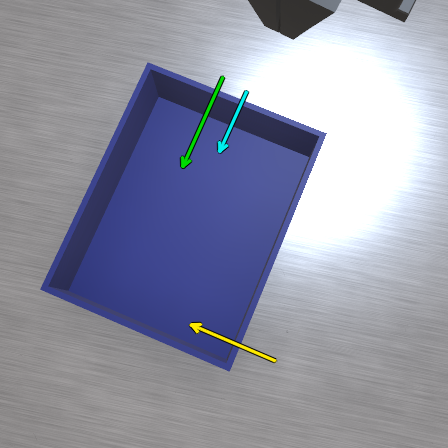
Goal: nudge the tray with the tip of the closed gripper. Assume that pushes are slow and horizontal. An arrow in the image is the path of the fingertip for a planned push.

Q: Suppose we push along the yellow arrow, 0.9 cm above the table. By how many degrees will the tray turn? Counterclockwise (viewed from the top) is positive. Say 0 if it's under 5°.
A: -23
